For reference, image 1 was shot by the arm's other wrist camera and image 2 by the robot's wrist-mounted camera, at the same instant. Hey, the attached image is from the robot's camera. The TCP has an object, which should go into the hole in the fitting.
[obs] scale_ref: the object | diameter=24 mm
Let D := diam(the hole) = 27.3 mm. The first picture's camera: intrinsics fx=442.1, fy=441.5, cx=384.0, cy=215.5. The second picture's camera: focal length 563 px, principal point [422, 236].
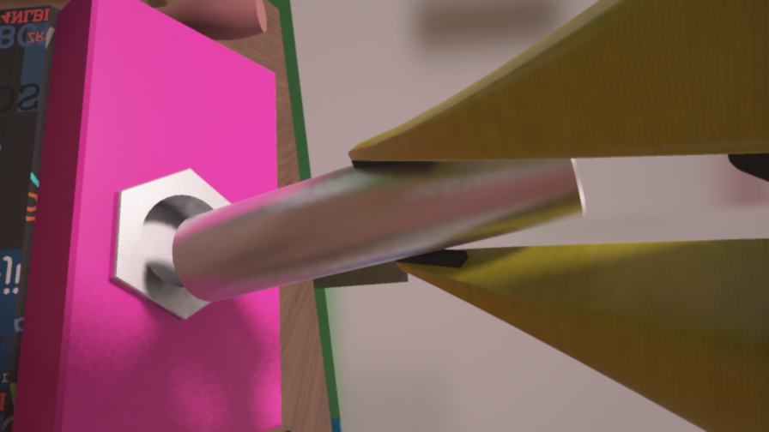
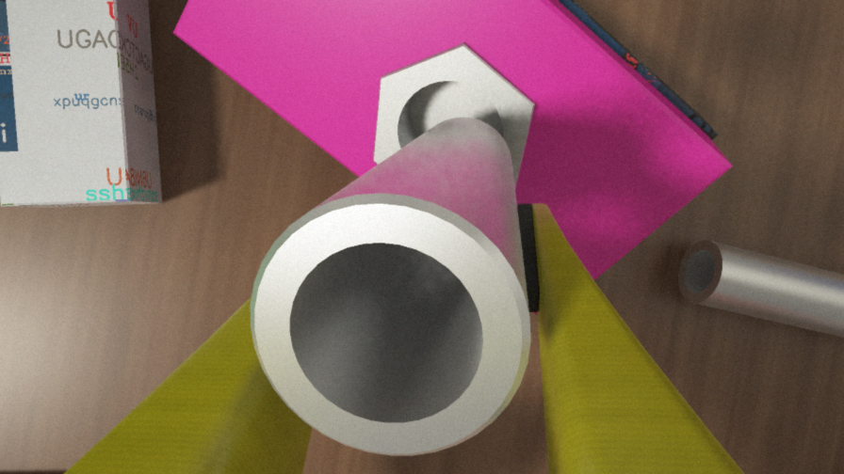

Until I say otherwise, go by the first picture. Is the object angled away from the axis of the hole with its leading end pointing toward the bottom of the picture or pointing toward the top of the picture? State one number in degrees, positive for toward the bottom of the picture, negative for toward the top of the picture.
1.9
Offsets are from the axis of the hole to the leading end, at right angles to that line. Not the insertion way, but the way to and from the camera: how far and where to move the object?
2.6 mm farther from the camera
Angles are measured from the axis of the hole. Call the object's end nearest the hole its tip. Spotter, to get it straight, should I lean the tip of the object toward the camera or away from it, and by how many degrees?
Away from the camera, 12.5°
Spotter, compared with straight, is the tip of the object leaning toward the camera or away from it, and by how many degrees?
Toward the camera, 12.5°
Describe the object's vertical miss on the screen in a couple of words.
Too far down
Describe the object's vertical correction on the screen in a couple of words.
Move it up
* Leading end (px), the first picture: [208, 257]
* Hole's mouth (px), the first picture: [188, 240]
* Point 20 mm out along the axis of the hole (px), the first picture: [232, 228]
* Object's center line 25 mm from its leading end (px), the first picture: [284, 236]
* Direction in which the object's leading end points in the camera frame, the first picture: [-0.91, 0.24, 0.34]
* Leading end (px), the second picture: [462, 167]
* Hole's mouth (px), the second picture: [449, 134]
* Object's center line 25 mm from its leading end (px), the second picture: [453, 186]
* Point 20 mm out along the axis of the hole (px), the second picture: [436, 161]
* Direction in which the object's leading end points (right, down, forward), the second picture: [0.14, -0.27, 0.95]
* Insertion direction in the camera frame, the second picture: [0.18, -0.46, 0.87]
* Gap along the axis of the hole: 10.8 mm
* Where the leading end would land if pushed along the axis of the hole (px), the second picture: [467, 152]
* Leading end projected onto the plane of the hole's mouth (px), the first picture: [185, 262]
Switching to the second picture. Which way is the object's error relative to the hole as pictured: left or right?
Right
